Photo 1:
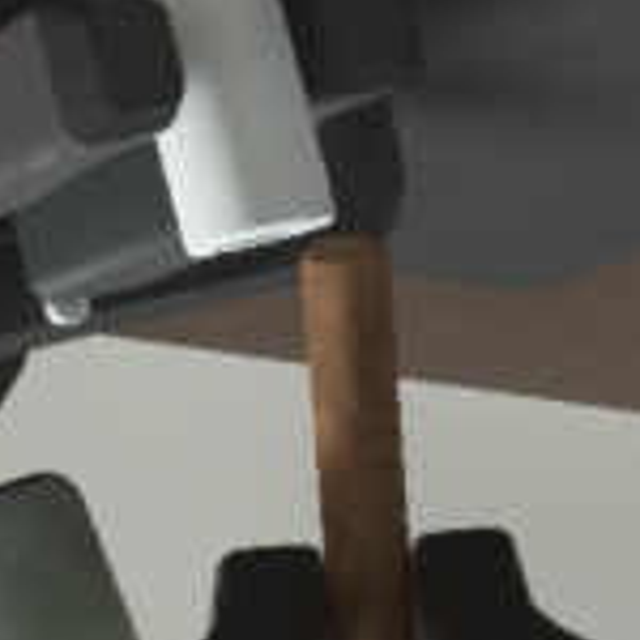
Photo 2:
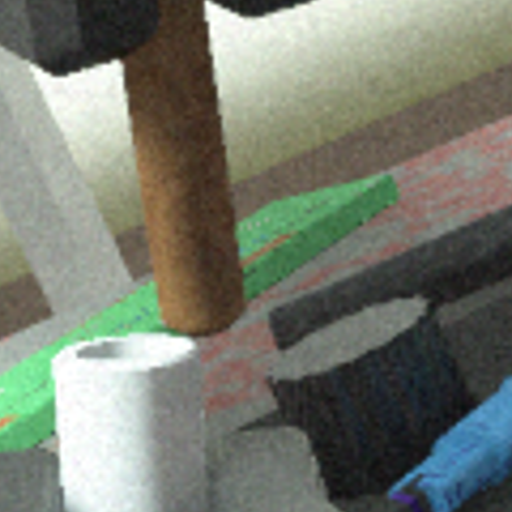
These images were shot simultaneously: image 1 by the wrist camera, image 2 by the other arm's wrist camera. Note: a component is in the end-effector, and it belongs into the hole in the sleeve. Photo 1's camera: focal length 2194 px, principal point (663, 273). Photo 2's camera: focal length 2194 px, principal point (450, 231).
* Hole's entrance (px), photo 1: (263, 237)
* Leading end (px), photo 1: (344, 240)
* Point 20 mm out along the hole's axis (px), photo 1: (339, 519)
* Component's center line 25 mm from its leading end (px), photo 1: (369, 582)
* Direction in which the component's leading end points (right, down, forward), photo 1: [-0.05, -0.98, -0.18]
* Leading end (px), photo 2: (205, 323)
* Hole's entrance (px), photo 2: (126, 349)
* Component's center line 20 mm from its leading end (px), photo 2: (167, 62)
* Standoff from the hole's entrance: 1 mm
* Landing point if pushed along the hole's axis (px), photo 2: (206, 343)
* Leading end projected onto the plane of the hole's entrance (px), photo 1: (338, 220)
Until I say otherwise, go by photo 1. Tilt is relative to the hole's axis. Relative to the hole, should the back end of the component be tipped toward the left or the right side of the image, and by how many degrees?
Toward the right side, 10 degrees
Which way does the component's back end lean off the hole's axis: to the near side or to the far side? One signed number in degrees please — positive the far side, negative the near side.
13
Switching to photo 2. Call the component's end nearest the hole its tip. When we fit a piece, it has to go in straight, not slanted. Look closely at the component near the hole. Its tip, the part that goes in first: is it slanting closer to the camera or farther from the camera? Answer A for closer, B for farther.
B
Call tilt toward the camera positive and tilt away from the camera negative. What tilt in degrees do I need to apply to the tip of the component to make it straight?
+16°
